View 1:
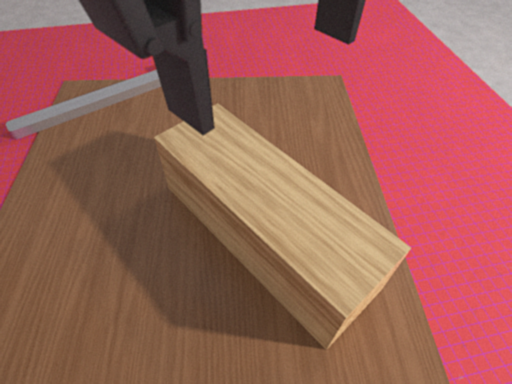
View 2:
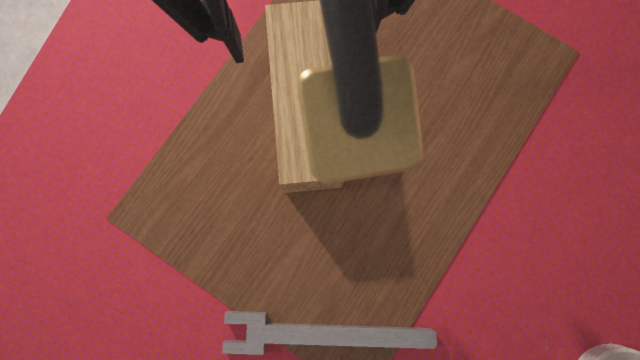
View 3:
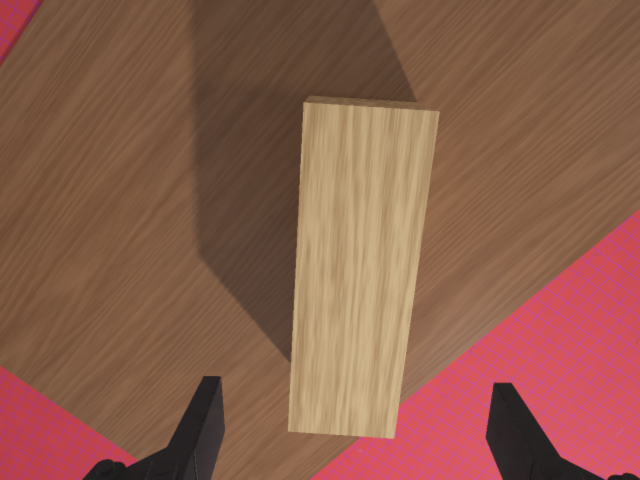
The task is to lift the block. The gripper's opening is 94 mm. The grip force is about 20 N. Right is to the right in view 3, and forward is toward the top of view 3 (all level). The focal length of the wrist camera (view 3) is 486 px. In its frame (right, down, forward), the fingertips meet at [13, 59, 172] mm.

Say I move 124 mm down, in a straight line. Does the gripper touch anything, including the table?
No.
